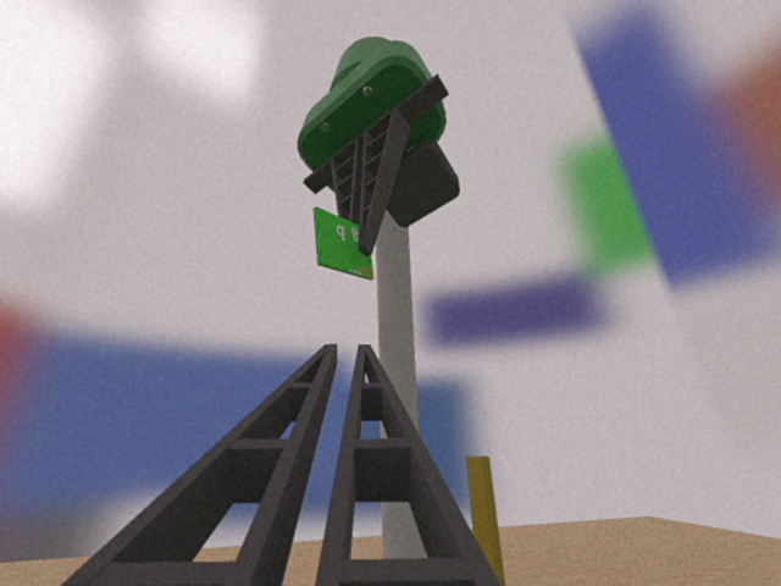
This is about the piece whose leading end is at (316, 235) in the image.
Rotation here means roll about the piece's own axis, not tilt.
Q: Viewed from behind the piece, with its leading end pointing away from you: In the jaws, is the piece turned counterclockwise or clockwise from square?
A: Counterclockwise

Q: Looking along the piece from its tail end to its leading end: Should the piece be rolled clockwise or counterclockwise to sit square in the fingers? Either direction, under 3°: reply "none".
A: Clockwise

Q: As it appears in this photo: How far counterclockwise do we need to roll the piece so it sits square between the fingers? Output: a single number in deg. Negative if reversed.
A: 9

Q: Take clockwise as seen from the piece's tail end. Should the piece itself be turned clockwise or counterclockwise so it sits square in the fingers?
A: Clockwise
